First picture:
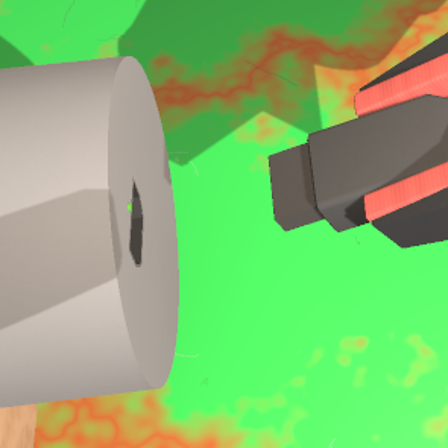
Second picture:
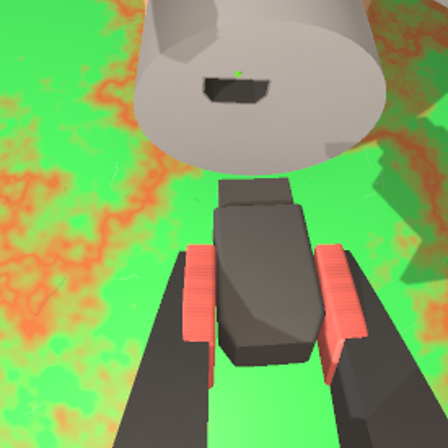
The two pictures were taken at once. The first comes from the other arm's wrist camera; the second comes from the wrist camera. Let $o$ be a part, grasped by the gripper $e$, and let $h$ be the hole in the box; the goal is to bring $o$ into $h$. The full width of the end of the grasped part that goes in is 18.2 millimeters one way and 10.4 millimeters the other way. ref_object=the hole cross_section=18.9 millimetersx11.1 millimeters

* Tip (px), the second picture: (252, 192)
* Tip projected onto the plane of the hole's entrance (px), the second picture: (248, 92)
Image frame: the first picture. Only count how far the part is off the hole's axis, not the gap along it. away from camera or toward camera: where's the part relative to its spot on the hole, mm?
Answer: away from camera, 2 mm
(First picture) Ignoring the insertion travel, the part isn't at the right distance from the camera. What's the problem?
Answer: It's too far from the camera.
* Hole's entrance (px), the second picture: (235, 91)
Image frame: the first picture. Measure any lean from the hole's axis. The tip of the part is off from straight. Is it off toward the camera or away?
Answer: away
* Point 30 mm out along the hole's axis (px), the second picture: (237, 179)
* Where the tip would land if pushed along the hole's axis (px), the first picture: (137, 213)
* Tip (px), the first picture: (279, 197)
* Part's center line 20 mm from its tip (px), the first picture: (357, 172)
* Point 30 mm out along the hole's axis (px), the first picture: (264, 212)
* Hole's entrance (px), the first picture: (136, 227)
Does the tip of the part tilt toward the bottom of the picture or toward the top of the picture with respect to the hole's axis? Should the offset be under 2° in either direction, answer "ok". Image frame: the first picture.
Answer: Down
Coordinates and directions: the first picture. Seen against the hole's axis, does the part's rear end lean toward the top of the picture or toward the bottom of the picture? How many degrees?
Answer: 11° up
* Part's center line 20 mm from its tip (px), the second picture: (260, 251)
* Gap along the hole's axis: 34 mm
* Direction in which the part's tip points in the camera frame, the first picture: [-0.94, 0.32, 0.16]
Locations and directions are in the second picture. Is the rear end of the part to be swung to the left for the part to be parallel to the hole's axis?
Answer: Yes
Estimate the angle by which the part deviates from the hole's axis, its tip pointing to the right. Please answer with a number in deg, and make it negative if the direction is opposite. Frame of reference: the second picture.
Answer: -4
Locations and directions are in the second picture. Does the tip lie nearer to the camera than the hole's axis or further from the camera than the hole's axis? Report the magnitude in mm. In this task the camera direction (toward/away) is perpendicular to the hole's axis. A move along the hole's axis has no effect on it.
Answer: 1 mm further
